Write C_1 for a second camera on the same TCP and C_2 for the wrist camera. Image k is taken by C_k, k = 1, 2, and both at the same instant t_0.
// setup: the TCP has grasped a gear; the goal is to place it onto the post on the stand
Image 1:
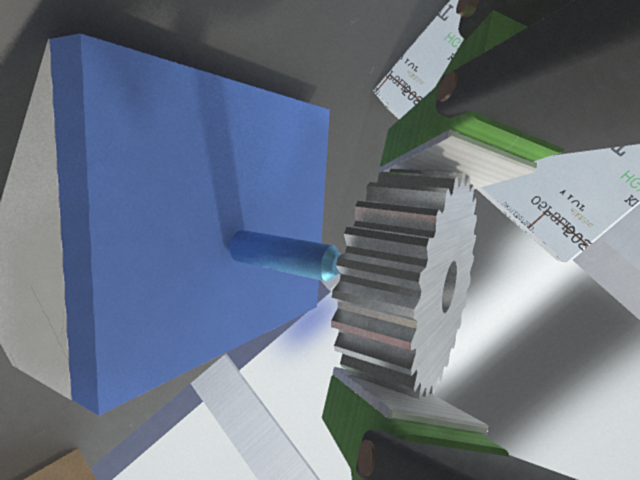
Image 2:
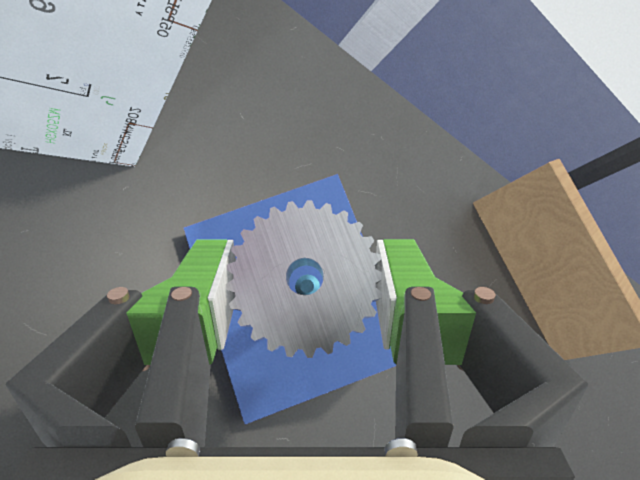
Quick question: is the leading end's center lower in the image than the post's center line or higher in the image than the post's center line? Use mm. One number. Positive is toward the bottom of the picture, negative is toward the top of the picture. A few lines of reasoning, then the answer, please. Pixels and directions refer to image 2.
Leading end at [306, 282], post at [307, 286]
Gap along the axis ≈ 10.7 mm
Pushed straight on, it lands at [307, 286]
Its miss has a component of 0.0 px toward the bottom of the picture
Scale that way ≈ 2.99 px/mm
Offset = 0.0 / 2.99 = 0.0 mm
Final answer: 0.0
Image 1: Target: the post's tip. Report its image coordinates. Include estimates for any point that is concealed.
[337, 264]
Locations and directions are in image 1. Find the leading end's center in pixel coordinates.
[382, 273]
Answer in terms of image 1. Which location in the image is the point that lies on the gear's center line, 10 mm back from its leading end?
[429, 282]
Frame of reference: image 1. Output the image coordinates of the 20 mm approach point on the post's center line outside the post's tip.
[425, 281]
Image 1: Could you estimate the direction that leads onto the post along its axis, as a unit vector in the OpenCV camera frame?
[-0.86, -0.15, 0.49]
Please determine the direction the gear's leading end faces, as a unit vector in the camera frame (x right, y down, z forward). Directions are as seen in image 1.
[-0.85, -0.16, 0.50]
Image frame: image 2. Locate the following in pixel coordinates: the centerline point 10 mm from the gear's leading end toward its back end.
[305, 278]
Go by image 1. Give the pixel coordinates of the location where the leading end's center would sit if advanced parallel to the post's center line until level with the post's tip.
[337, 264]
